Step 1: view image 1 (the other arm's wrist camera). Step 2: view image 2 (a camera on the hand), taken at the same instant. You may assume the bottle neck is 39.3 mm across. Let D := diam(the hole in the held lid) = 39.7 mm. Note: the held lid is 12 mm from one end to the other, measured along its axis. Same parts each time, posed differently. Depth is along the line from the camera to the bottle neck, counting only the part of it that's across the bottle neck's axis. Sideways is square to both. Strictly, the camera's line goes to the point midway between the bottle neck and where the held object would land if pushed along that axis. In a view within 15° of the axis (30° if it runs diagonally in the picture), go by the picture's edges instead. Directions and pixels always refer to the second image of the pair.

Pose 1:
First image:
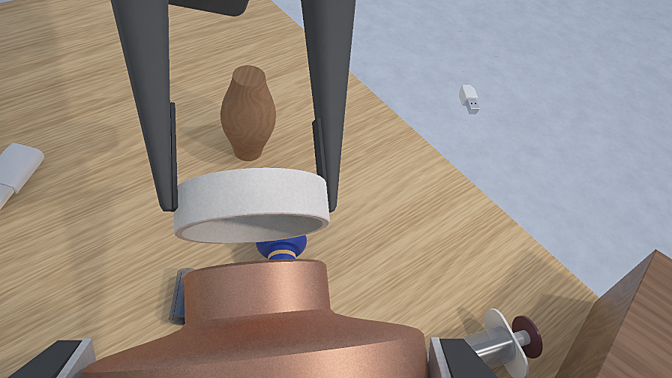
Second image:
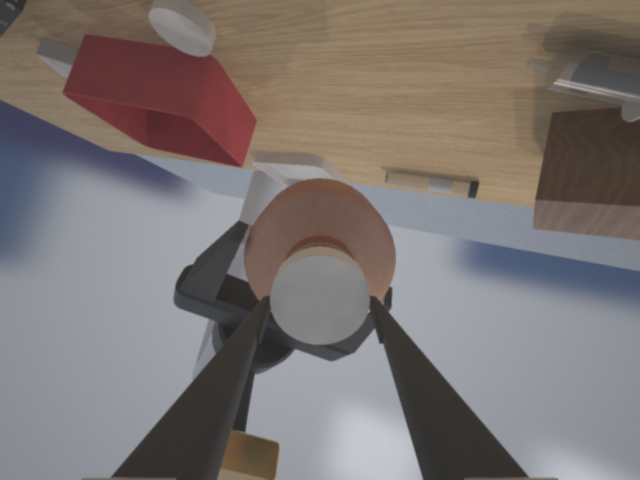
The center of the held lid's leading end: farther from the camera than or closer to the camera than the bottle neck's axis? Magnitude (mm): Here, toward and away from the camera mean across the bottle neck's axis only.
0.0 mm
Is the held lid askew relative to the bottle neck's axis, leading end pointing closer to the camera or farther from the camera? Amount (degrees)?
0°
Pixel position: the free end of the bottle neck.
(320, 279)
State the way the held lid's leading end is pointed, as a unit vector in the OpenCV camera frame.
[0.00, -0.31, 0.95]

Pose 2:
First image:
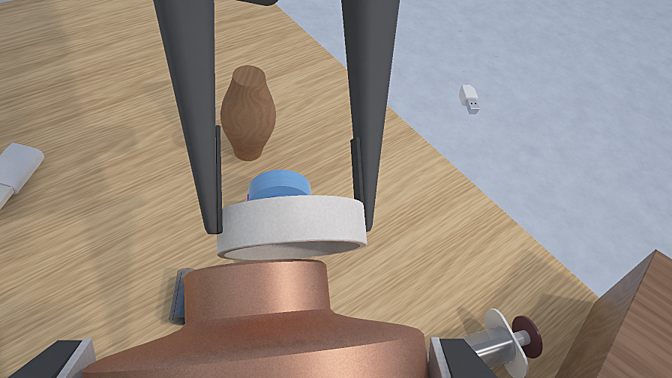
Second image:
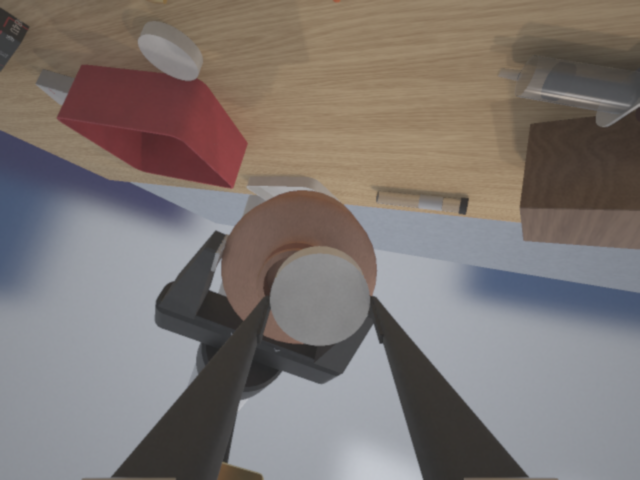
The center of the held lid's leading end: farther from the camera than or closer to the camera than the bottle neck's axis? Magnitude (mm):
1.8 mm closer
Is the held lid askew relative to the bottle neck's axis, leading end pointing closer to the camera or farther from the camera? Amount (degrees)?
2° closer
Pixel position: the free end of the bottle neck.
(296, 287)
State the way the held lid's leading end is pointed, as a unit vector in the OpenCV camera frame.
[-0.01, -0.25, 0.97]

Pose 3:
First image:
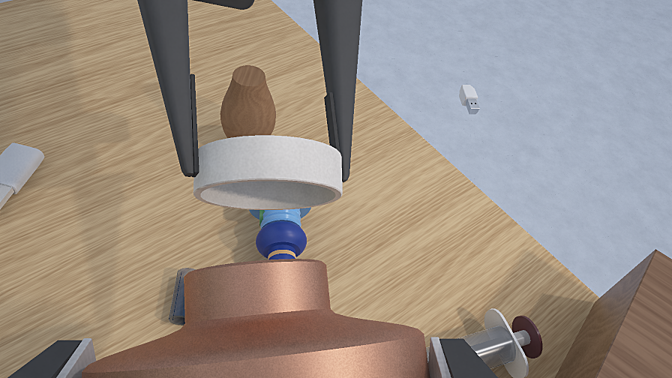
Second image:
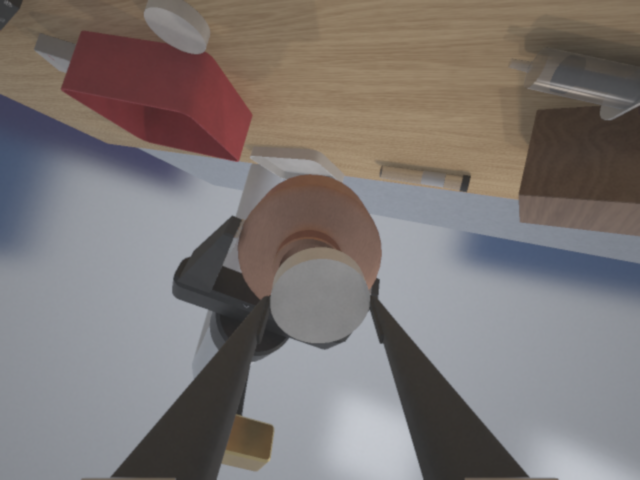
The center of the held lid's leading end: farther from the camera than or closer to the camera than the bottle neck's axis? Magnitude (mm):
1.3 mm closer
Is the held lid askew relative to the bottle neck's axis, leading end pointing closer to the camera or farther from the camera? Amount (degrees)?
3° closer
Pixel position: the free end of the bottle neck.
(308, 271)
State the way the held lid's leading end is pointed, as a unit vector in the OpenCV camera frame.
[-0.05, -0.39, 0.92]

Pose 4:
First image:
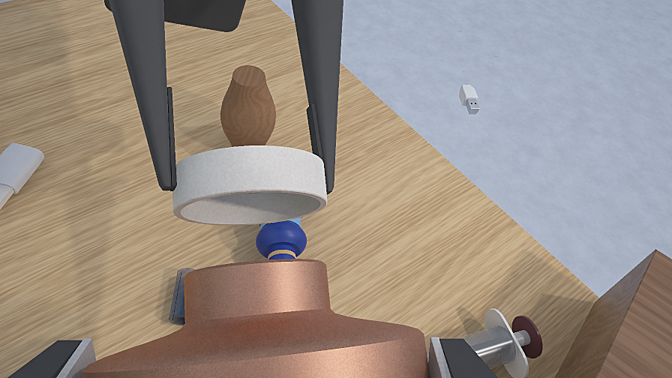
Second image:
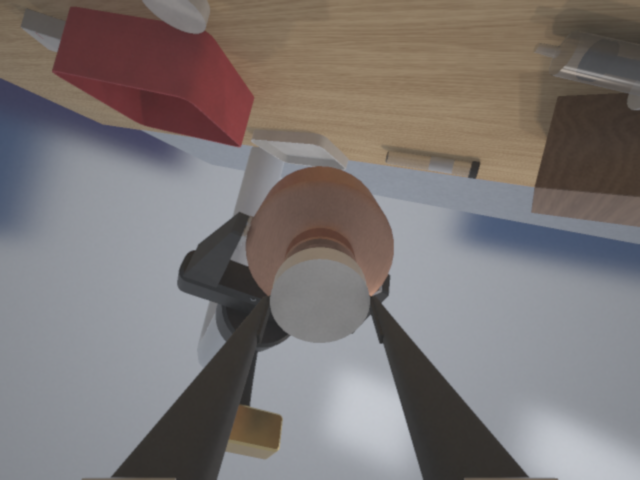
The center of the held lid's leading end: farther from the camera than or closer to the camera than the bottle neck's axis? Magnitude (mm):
0.1 mm closer
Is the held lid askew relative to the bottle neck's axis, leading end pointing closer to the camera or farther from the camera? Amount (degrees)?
0°
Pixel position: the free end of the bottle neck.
(320, 271)
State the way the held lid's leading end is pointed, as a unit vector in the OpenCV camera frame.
[-0.01, -0.39, 0.92]

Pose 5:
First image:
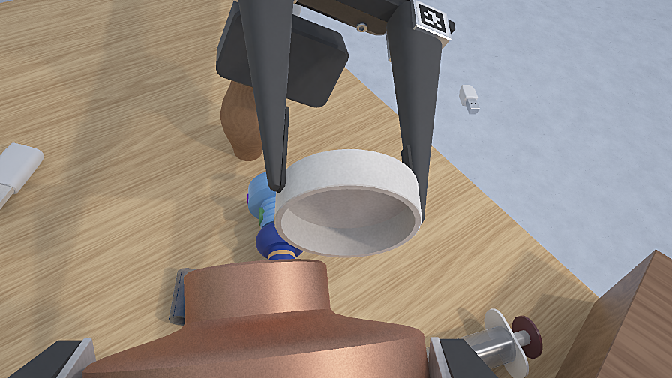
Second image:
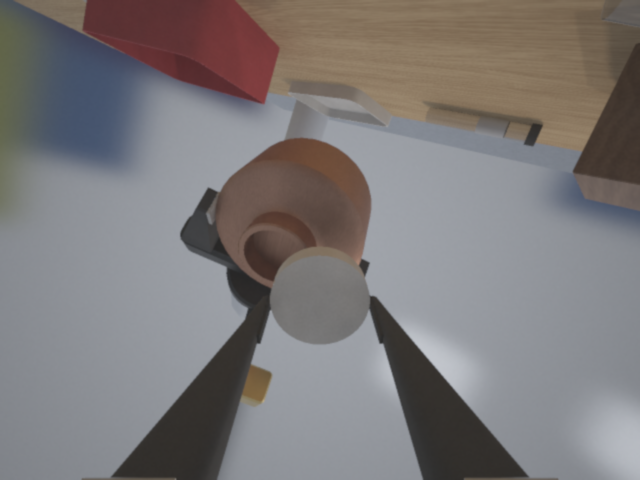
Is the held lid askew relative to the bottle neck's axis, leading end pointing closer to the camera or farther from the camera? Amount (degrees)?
19° farther
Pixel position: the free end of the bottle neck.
(273, 257)
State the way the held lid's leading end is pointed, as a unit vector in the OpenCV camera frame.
[0.00, -0.31, 0.95]
